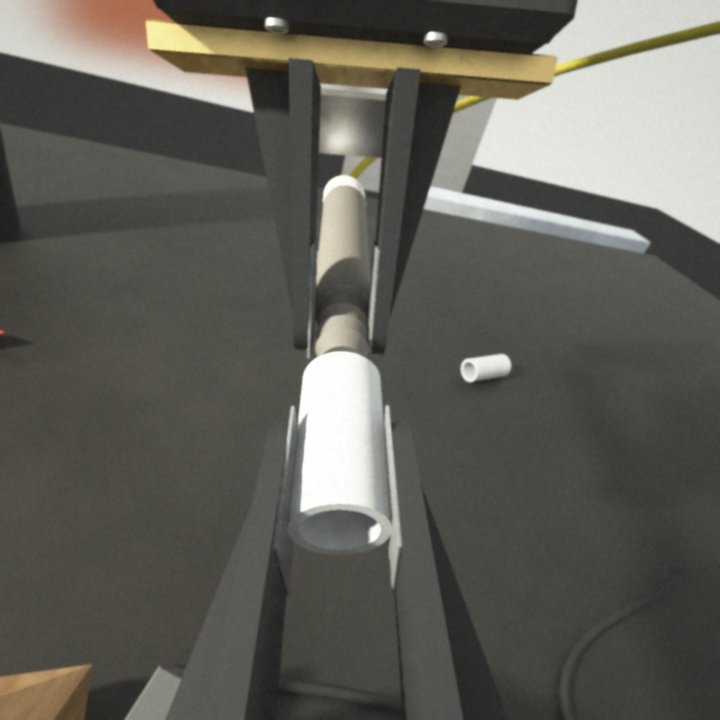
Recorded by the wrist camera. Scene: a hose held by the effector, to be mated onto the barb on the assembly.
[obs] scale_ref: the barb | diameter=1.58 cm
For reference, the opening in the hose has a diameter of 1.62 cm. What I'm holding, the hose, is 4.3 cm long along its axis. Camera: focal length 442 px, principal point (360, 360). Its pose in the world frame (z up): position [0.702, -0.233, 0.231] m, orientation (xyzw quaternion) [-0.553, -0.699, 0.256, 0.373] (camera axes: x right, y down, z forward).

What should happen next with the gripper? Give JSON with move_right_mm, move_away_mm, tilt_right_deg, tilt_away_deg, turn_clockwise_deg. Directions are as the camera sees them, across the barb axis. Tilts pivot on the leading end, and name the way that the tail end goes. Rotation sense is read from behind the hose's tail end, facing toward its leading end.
{"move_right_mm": -0.1, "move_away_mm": 0.0, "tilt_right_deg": 0, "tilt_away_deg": 0, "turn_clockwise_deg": 0}

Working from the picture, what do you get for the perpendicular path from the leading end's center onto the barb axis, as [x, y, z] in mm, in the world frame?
[0.0, -0.1, 0.0]

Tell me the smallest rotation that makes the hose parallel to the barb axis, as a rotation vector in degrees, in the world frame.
[0, 0, 0]

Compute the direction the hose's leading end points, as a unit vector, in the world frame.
[-0.99, -0.15, 0.07]
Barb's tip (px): (342, 362)
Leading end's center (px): (342, 380)
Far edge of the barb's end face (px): (341, 378)
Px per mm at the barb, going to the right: 3.5
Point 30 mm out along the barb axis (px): (340, 448)
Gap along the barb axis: 7.0 mm
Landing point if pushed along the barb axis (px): (342, 362)
